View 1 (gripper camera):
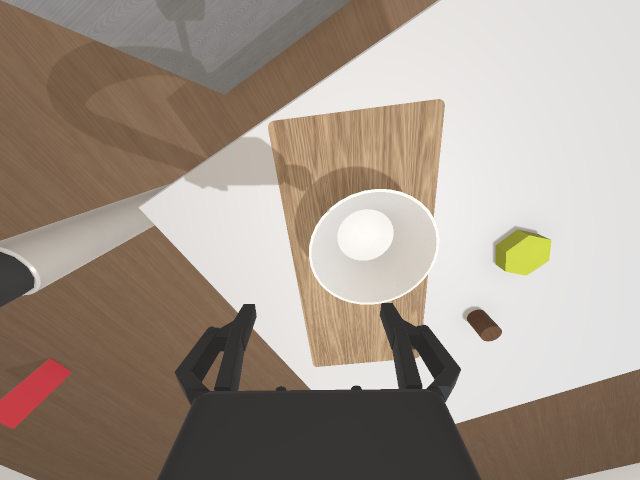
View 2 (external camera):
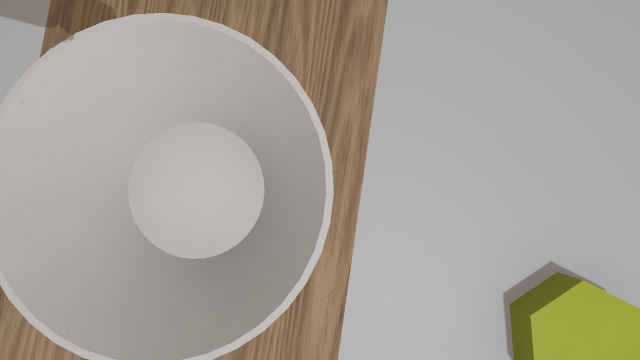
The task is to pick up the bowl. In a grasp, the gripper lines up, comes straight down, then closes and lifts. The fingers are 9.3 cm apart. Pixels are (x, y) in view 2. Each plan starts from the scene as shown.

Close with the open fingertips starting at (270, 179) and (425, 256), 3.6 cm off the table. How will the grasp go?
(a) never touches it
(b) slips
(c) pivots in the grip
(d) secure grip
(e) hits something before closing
c

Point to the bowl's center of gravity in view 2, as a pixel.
(182, 188)

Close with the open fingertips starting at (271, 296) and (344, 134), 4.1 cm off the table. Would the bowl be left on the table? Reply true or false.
true
